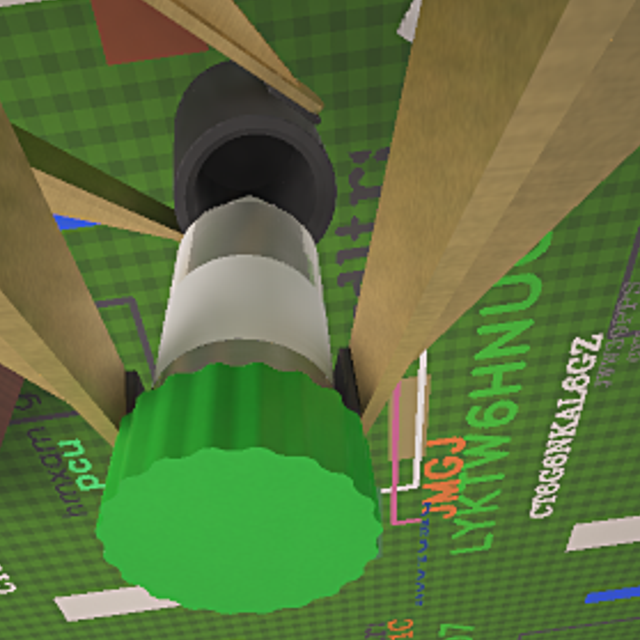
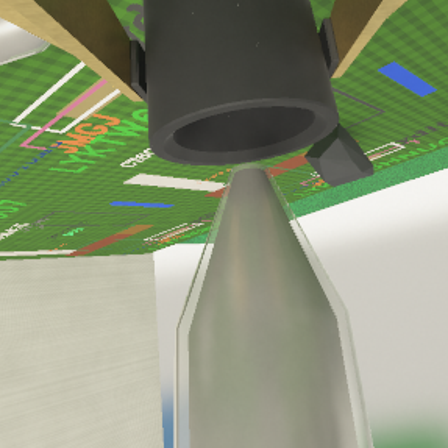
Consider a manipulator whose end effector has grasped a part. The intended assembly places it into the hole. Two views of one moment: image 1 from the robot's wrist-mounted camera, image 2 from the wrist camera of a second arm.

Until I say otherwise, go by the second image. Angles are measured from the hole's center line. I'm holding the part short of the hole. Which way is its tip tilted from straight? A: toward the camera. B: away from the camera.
B

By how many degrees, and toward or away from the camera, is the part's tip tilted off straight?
5 degrees, away from the camera.

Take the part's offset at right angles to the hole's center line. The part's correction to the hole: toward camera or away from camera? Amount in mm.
Away from camera, 2 mm.

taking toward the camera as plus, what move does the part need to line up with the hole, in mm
-2 mm

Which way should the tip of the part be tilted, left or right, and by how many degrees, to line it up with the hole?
Left, 3 degrees

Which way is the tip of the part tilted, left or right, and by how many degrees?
Right, 3 degrees
